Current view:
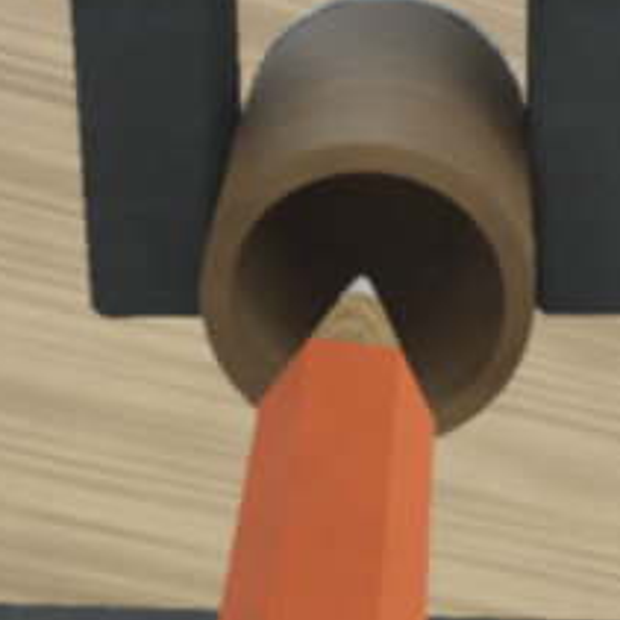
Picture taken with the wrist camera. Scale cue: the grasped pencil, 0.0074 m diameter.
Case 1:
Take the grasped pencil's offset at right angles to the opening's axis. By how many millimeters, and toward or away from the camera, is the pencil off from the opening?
1.6 mm toward the camera.
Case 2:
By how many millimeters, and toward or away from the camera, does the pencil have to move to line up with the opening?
1.6 mm away from the camera.
